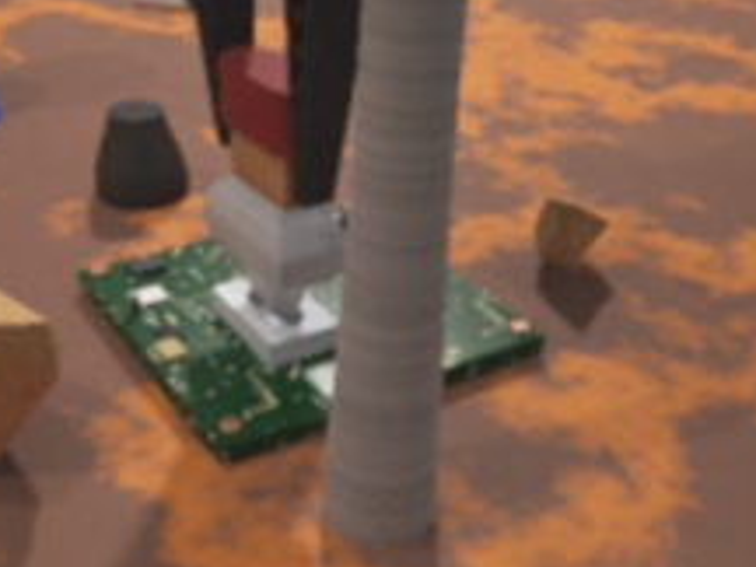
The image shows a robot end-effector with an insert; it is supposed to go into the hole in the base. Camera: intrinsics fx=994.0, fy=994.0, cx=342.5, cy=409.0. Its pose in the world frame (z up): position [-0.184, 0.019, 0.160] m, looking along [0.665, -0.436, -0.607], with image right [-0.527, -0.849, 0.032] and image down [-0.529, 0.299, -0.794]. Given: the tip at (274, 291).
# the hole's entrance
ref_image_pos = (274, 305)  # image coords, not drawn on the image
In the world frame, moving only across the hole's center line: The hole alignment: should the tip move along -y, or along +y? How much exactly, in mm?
-y, 0.1 mm
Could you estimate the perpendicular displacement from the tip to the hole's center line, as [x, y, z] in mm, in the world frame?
[0.2, -0.1, 0.0]
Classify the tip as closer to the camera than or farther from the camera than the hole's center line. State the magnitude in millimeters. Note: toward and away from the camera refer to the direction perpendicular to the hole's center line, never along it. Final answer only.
Closer, 0.2 mm
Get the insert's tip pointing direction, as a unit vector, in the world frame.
[0.00, 0.00, -1.00]
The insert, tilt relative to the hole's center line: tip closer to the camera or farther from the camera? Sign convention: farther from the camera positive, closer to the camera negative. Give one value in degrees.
0.1
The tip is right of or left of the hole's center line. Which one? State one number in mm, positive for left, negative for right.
0.0
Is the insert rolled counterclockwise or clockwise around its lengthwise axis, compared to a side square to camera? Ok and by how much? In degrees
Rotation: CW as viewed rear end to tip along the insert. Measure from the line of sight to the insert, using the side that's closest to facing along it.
Counterclockwise, 30.9 deg
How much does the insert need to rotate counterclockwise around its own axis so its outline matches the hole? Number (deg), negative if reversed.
-2.7
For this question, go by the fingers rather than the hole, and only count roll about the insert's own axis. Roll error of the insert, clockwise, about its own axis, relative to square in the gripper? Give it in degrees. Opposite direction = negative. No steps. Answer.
-2.7
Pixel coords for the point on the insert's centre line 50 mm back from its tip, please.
(271, 114)
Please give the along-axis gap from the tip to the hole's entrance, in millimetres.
4.4 mm
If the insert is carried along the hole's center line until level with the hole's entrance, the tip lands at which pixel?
(274, 305)
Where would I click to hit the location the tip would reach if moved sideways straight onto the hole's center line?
(274, 291)
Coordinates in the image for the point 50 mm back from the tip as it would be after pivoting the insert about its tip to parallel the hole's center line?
(272, 114)
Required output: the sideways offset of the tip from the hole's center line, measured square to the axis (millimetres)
0.2 mm
